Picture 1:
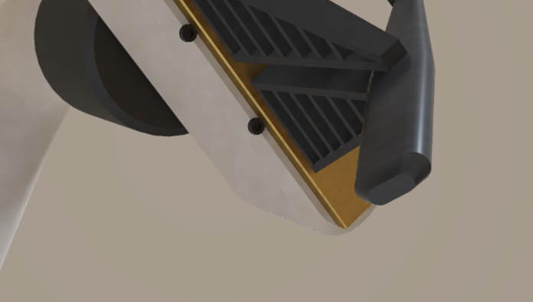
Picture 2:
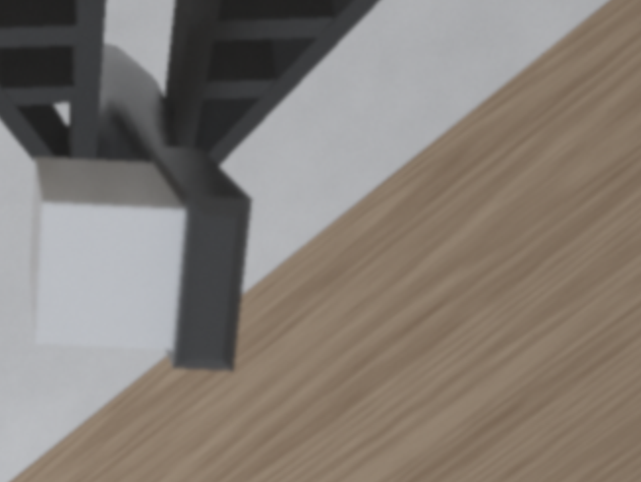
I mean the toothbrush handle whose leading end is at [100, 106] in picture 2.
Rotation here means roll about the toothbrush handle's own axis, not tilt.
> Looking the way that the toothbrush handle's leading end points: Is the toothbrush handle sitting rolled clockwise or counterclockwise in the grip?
Clockwise
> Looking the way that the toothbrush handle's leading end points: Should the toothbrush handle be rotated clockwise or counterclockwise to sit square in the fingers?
Counterclockwise
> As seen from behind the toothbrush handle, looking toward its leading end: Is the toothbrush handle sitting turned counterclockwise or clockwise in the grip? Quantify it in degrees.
5 degrees clockwise
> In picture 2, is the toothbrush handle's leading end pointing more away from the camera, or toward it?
Away
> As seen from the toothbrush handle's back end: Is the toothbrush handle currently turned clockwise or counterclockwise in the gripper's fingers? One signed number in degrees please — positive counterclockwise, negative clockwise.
-5
